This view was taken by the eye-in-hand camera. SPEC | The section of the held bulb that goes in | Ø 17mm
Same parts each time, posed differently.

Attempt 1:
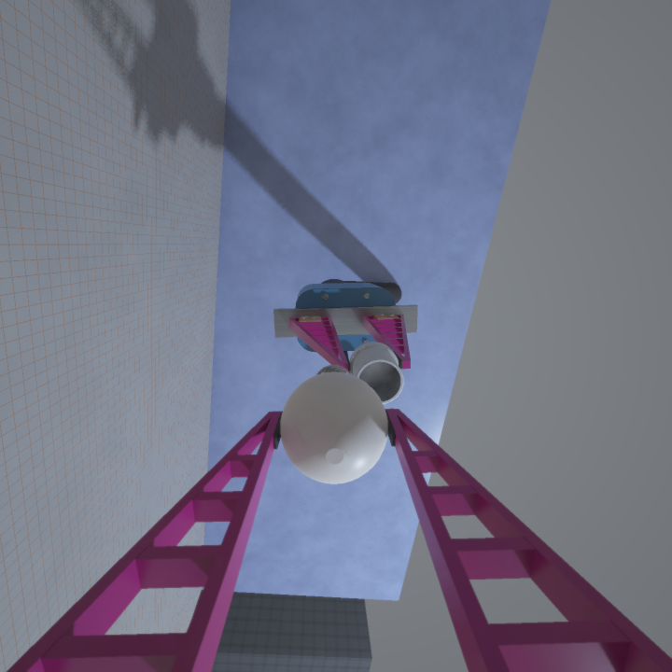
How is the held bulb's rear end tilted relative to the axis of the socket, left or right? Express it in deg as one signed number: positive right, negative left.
0

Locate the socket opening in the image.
(379, 382)

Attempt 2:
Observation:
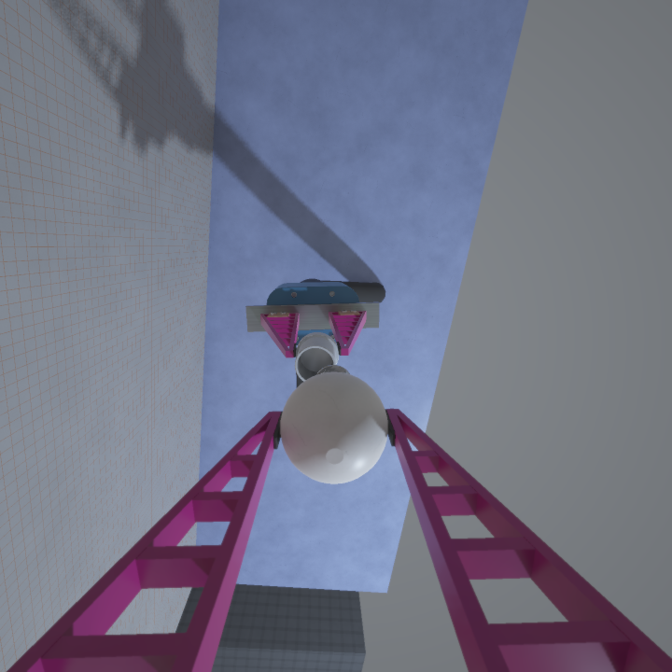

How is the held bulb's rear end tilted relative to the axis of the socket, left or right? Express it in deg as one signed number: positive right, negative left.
0

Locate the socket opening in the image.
(315, 365)
